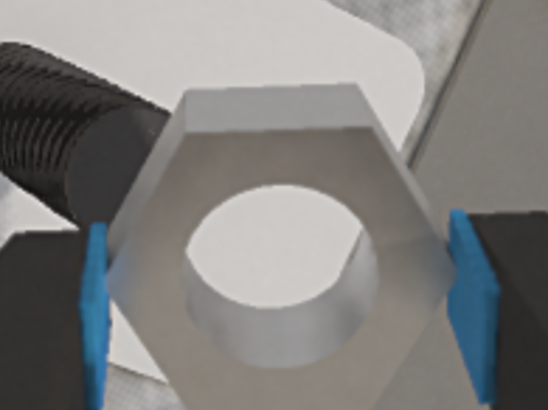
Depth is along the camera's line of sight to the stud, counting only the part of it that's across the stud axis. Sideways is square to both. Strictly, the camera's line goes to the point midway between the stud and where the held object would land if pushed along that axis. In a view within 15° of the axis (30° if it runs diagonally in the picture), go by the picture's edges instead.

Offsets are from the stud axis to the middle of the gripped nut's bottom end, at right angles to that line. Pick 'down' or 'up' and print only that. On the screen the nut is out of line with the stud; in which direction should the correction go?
down
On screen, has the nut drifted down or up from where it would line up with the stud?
Up
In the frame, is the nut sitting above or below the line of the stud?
Above
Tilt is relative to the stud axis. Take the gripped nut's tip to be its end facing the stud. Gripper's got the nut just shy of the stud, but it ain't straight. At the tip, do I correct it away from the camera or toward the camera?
Toward
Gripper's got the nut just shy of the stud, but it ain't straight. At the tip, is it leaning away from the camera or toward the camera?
Away
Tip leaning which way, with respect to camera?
Away from the camera.
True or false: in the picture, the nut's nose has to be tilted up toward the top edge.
False
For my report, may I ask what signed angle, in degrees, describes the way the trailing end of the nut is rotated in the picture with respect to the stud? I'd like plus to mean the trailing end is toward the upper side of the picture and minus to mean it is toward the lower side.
-16°
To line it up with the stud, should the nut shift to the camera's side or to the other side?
the other side
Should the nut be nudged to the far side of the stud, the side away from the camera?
Yes
